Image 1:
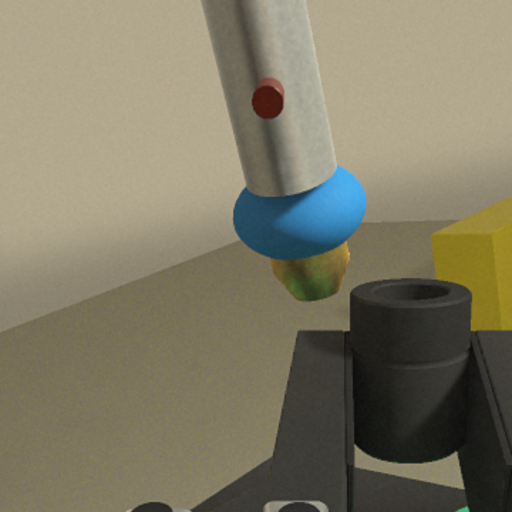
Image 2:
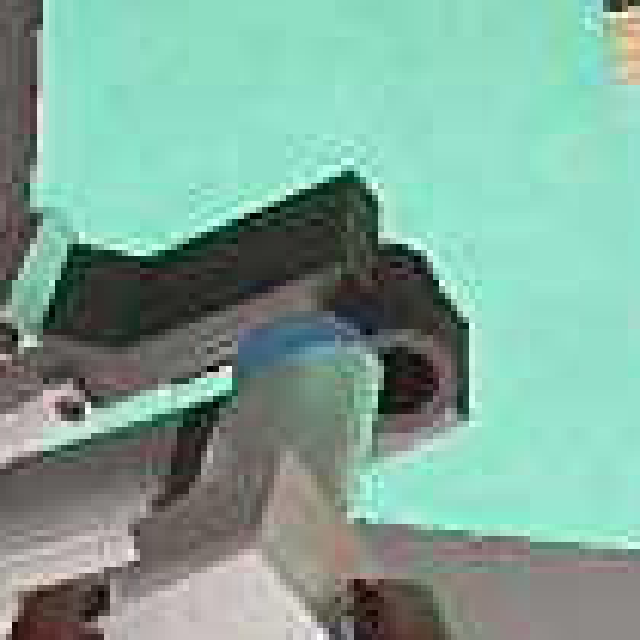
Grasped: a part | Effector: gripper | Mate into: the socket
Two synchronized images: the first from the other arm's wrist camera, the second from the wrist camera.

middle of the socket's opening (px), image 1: [410, 290]
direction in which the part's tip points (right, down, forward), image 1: [0.19, 0.85, 0.48]
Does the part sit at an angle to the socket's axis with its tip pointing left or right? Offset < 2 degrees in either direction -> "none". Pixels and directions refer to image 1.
right
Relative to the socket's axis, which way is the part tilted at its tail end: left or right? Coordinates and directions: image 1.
left
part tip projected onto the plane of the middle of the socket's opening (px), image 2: [318, 328]
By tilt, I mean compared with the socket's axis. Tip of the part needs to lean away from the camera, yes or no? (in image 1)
No
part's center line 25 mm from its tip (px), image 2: [288, 438]
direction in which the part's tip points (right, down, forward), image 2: [0.25, -0.39, 0.89]
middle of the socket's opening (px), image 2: [396, 383]
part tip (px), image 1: [317, 291]
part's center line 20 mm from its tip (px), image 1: [285, 147]
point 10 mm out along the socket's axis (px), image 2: [404, 428]
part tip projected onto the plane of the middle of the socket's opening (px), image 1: [317, 297]
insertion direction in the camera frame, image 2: [0.04, -0.46, 0.89]
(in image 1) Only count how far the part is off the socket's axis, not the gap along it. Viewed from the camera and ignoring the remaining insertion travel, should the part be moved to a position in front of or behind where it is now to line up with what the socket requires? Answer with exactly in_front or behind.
behind
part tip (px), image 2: [319, 332]
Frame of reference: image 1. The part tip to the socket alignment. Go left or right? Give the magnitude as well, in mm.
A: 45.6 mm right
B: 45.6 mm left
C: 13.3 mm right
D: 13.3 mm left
C
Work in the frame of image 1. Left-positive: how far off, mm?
13.3 mm
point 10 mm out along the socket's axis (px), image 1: [411, 220]
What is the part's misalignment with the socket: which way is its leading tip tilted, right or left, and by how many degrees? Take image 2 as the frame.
Right, 11 degrees
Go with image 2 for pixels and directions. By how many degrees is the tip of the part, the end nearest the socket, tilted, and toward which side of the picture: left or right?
11° to the right
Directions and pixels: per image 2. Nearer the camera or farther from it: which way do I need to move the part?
Farther from it.
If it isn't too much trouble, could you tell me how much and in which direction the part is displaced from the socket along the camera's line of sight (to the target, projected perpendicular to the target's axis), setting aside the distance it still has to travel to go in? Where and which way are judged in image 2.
10.7 mm toward the camera
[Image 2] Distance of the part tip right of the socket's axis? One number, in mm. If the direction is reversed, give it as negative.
-8.9
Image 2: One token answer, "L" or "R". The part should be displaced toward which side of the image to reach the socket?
R
